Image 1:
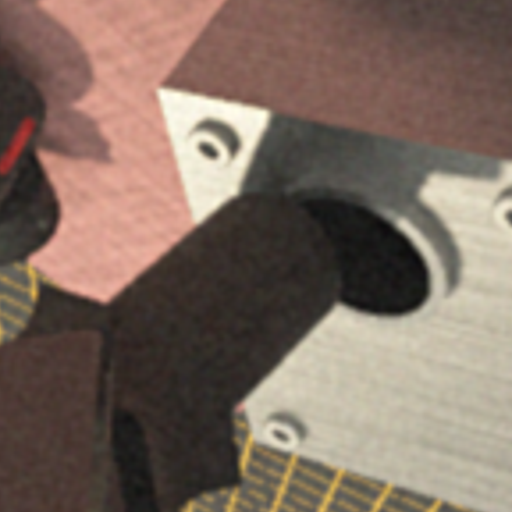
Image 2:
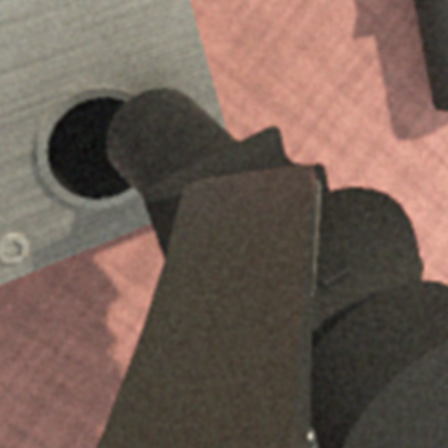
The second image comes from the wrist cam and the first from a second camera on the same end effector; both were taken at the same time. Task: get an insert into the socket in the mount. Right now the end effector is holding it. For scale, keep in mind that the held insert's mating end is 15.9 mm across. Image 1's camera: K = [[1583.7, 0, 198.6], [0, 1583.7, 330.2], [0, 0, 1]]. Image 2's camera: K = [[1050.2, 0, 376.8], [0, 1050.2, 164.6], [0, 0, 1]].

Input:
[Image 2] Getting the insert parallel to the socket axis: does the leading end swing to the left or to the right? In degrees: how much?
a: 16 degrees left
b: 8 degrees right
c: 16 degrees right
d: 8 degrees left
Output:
b

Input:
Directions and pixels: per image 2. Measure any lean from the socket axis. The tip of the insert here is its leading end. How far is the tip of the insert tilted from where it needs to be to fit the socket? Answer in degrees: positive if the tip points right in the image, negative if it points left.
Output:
-8°

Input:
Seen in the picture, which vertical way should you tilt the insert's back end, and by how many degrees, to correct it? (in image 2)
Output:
Up, 11°

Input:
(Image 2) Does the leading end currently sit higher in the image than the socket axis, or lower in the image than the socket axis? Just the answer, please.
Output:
Higher

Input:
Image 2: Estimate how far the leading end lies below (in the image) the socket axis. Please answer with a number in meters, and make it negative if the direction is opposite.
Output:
-0.0021

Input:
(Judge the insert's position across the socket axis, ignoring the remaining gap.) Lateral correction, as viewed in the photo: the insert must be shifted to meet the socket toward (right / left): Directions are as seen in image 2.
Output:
Left

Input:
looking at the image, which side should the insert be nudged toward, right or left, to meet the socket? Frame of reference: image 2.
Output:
left
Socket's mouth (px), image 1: (355, 259)
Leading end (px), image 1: (277, 257)
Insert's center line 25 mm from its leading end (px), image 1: (130, 393)
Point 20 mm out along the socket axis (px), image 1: (266, 407)
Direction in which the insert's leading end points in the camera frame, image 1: [0.58, -0.53, 0.62]
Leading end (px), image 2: (153, 132)
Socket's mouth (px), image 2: (101, 149)
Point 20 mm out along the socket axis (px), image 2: (137, 191)
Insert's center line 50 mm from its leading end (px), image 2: (327, 306)
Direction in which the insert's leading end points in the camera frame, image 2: [-0.58, -0.45, 0.68]
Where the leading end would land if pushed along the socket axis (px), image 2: (149, 129)
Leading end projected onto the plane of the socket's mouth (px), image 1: (285, 244)

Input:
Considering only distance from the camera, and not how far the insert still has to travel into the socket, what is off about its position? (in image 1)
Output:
It is too far from the camera
